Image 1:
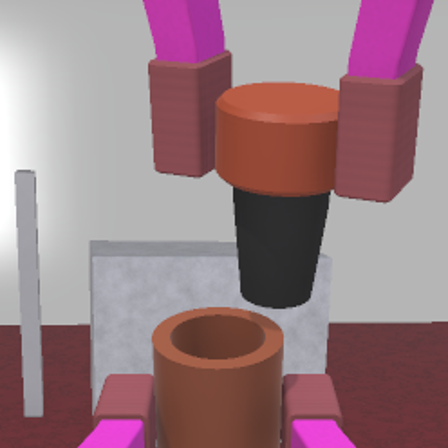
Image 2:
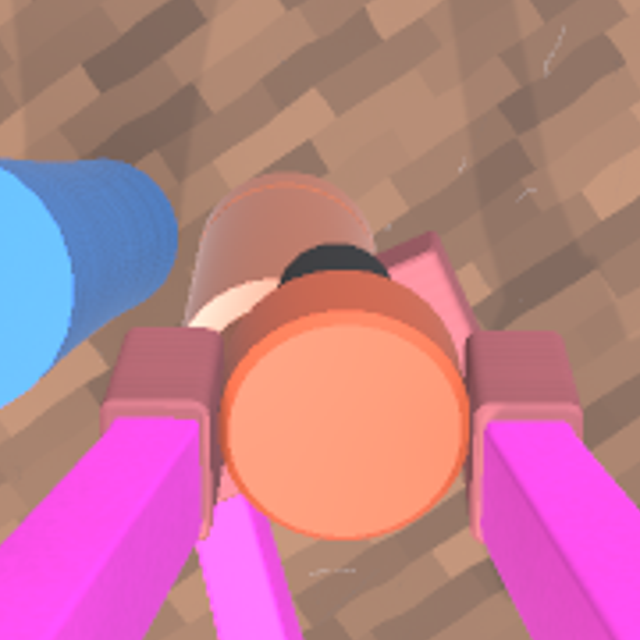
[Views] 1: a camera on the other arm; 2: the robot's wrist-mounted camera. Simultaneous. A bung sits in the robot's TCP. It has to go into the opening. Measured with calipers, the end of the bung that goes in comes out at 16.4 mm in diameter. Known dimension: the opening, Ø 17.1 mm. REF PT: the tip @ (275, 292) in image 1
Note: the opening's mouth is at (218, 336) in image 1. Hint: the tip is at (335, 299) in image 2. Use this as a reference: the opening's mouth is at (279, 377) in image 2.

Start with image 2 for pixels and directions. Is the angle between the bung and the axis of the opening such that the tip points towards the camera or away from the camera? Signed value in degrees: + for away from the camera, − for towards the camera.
0

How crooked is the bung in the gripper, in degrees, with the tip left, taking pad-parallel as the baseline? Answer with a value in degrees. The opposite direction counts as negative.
2

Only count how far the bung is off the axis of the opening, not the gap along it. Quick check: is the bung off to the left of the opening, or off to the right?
It's off to the right.

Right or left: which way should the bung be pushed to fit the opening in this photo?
It should be pushed to the left.

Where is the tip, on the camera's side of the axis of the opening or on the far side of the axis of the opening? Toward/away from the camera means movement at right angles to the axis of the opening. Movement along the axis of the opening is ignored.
Camera's side

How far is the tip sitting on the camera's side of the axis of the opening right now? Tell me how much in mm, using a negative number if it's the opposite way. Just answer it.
11.4
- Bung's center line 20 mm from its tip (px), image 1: (282, 185)
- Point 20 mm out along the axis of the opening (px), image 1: (217, 229)
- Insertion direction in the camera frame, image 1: [0.00, 0.84, 0.54]
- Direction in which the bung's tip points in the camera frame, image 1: [-0.02, 0.84, 0.55]
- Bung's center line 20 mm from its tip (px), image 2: (340, 371)
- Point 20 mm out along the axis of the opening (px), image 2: (274, 453)
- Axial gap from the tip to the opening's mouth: 5.0 mm
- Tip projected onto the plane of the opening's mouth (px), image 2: (335, 283)
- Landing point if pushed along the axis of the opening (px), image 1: (275, 317)

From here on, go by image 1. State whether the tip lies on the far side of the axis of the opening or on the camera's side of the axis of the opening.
Far side

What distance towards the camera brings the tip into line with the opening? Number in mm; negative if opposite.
7.7
